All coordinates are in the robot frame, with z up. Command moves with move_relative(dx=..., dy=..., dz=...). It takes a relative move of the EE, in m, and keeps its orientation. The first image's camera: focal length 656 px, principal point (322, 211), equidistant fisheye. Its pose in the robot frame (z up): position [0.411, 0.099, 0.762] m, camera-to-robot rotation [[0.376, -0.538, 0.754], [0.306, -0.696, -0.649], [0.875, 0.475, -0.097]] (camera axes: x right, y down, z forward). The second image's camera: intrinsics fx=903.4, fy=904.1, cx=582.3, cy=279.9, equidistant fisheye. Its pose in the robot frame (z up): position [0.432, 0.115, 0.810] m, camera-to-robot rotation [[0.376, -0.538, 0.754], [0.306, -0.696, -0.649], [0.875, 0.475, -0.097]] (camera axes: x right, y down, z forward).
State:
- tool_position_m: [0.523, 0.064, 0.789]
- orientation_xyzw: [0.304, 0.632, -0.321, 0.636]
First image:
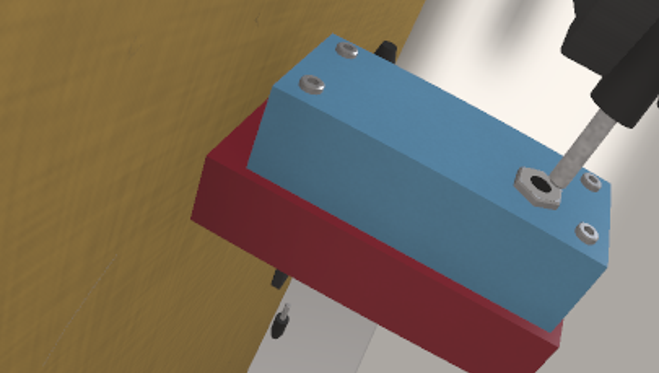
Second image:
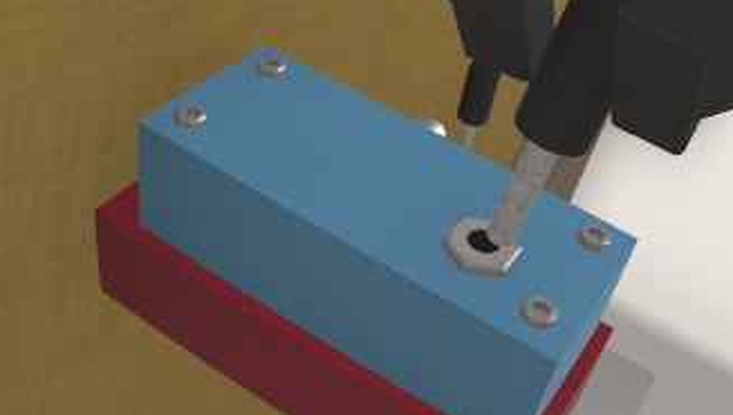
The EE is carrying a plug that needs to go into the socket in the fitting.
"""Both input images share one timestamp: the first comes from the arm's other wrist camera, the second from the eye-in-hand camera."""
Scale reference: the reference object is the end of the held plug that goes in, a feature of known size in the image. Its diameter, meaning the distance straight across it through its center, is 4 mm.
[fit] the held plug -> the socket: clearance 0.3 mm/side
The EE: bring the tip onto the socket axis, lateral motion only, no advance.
move_relative(dx=0.001, dy=0.000, dz=-0.002)
